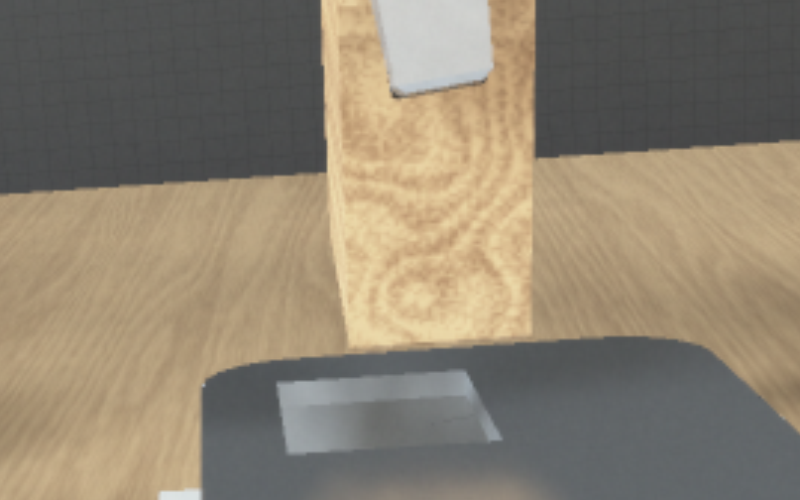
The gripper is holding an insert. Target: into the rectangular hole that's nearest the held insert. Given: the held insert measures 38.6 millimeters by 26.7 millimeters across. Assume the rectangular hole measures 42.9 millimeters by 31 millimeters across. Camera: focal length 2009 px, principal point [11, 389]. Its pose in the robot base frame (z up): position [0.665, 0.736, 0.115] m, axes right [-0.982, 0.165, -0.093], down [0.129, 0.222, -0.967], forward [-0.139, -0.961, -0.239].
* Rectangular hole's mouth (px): [381, 409]
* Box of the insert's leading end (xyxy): [338, 231, 520, 350]
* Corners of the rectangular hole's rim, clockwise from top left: [276, 382], [464, 370], [502, 440], [287, 454]
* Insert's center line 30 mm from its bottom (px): [422, 112]
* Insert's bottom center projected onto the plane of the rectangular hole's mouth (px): [429, 390]
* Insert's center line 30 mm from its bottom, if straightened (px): [416, 98]
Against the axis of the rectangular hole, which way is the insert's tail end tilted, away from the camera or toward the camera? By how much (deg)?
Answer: Toward, 17°
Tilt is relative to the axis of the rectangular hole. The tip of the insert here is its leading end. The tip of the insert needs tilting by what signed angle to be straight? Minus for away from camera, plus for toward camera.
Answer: +17°
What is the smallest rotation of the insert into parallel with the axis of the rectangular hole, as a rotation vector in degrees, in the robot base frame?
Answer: [16, -4, 0]
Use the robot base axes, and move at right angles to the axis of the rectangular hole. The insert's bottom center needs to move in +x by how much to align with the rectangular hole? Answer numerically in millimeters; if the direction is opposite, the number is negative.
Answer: 11
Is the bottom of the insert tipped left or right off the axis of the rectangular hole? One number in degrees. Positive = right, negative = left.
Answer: -1
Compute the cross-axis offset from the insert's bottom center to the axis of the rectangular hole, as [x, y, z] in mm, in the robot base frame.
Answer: [10.7, 7.5, 0.0]
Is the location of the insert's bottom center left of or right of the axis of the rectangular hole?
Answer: Right
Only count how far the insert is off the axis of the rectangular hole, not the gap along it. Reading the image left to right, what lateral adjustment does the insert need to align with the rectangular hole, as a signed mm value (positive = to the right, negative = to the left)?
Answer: -8 mm
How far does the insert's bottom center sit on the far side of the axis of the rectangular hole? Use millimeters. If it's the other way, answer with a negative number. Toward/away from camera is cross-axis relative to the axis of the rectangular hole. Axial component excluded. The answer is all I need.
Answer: 11
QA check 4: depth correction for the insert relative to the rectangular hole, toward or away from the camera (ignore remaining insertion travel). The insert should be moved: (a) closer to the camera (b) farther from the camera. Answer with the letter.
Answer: a
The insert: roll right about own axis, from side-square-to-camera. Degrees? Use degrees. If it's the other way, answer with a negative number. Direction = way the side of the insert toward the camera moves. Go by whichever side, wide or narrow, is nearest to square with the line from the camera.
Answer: 6
